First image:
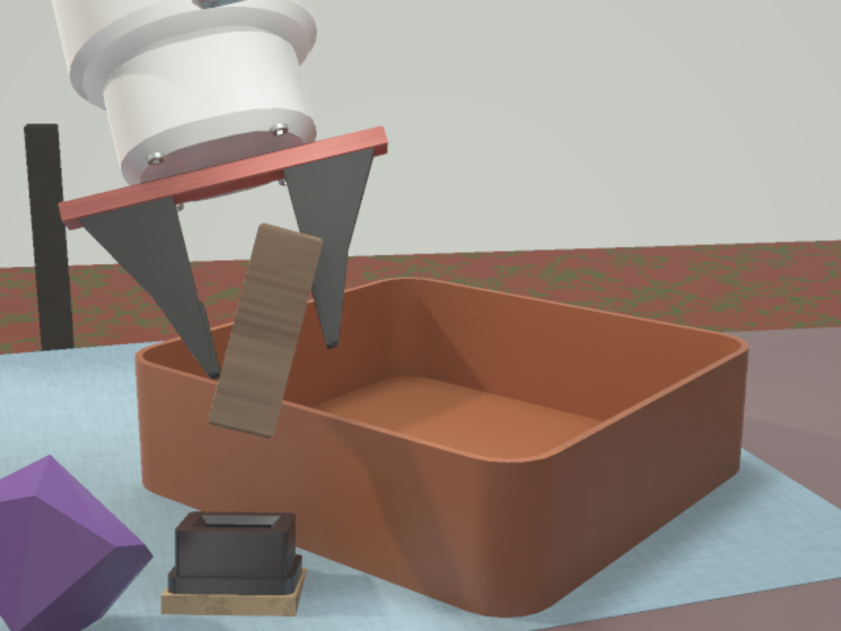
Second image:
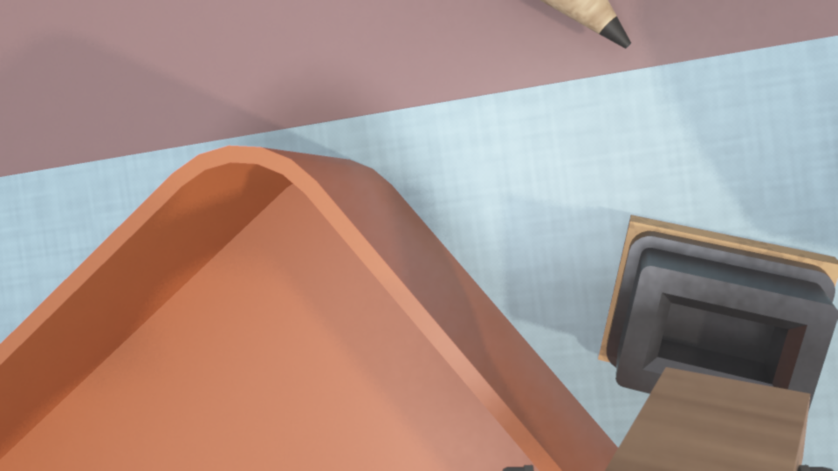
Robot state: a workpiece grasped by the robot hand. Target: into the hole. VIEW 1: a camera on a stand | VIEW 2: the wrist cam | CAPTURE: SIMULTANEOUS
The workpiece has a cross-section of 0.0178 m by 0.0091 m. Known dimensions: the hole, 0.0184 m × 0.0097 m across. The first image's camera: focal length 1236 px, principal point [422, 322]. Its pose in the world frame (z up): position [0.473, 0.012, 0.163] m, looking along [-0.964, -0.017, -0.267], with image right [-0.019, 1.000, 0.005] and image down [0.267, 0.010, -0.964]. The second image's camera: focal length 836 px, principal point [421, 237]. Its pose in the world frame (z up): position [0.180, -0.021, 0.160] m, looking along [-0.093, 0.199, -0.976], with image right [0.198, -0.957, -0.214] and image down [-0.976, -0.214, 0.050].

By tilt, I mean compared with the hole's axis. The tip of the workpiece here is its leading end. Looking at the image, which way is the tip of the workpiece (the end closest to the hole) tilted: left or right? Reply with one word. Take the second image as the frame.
right
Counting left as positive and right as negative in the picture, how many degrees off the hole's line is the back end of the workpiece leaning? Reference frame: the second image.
15°
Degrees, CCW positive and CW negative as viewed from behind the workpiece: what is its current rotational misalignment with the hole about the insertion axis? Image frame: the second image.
10°
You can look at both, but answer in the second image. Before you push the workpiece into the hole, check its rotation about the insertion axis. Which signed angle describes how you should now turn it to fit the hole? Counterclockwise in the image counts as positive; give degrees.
-10°
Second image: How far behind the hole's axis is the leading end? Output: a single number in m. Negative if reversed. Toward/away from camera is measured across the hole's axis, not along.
-0.0013
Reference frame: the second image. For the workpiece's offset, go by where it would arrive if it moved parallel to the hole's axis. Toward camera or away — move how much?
1.3 mm away from the camera.
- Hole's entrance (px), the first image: [236, 521]
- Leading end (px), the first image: [239, 430]
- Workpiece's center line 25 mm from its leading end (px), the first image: [262, 341]
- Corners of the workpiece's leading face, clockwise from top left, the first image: [211, 422], [267, 435], [268, 438], [210, 424]
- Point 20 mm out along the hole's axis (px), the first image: [236, 449]
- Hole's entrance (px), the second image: [722, 347]
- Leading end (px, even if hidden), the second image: [733, 408]
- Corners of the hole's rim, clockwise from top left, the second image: [671, 306], [790, 333], [773, 389], [657, 361]
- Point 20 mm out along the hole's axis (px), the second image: [736, 398]
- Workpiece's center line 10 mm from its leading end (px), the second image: [719, 444]
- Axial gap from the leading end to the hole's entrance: 0.0256 m
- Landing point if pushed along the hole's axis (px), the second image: [717, 341]
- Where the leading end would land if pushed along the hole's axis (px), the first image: [240, 522]
